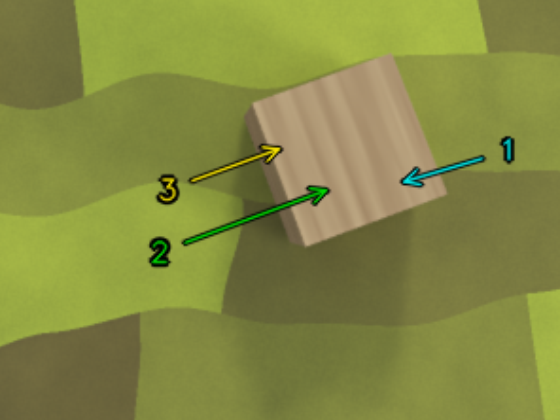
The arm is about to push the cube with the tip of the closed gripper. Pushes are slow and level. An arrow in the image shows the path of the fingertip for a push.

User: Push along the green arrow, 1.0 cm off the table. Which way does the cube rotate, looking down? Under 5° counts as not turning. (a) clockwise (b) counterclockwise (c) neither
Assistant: b

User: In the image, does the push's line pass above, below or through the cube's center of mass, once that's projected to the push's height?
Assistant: Below it

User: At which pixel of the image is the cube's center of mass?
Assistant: [338, 152]

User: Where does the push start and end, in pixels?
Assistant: From [184, 242] to [326, 190]
